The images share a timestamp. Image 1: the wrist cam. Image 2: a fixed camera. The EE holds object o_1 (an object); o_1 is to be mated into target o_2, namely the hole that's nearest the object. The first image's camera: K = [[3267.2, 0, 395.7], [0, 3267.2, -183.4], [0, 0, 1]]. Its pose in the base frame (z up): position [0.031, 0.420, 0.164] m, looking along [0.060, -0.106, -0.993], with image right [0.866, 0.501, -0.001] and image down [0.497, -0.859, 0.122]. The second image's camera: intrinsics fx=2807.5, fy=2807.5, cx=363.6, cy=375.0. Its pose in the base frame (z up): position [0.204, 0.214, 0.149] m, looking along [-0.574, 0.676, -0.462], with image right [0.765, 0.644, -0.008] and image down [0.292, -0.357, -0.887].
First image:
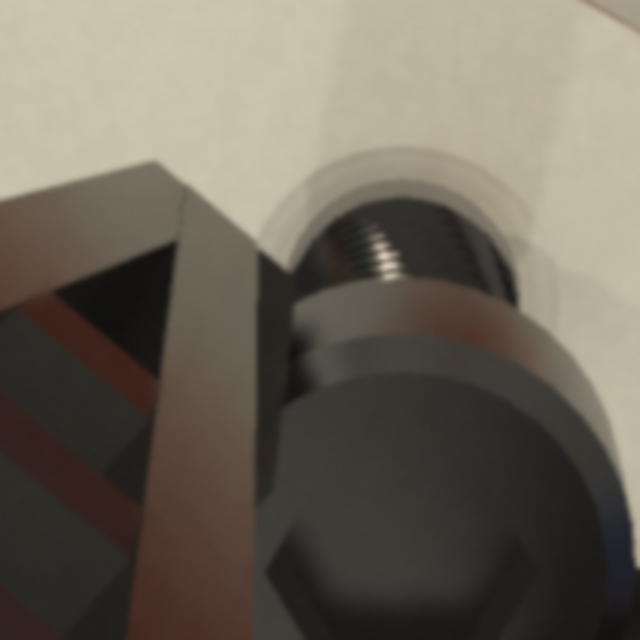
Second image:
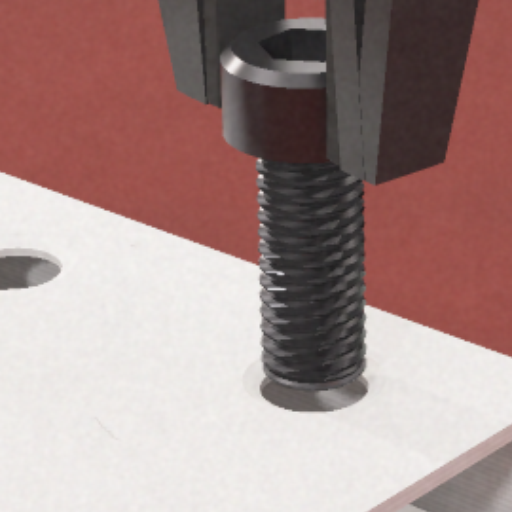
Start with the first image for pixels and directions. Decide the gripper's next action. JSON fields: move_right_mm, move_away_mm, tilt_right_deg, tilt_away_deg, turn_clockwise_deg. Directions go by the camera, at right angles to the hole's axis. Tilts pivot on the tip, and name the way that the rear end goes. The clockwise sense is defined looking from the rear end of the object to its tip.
{"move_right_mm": 0.0, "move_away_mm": 0.0, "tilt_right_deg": 0, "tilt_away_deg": 0, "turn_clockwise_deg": 0}
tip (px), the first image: (401, 305)
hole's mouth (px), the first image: (401, 300)
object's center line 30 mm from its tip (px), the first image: (401, 551)
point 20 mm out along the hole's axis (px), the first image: (402, 447)
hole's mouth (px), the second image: (314, 378)
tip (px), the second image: (314, 368)
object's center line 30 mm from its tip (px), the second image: (308, 66)
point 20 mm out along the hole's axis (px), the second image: (310, 181)
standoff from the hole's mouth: 1.0 mm
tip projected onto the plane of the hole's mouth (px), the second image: (314, 378)
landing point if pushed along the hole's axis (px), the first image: (401, 299)
